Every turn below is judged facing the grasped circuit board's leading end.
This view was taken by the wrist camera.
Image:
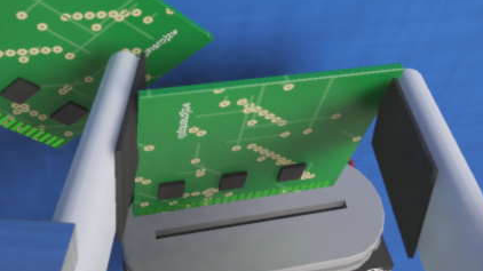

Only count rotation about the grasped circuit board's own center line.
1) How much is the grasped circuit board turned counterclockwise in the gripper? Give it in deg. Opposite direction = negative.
-14
